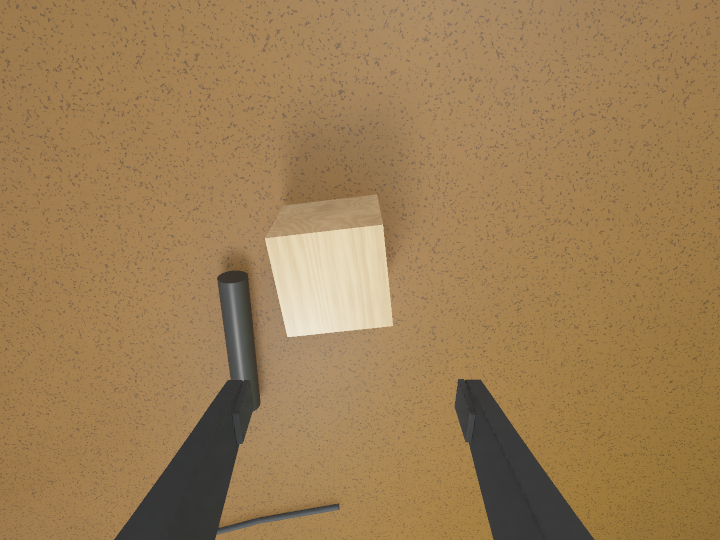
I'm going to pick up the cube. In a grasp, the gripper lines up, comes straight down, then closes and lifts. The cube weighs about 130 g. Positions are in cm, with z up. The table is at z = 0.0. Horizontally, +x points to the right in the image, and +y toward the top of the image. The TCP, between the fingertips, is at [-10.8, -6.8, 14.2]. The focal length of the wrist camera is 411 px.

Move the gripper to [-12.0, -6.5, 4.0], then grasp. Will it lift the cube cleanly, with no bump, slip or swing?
Yes.
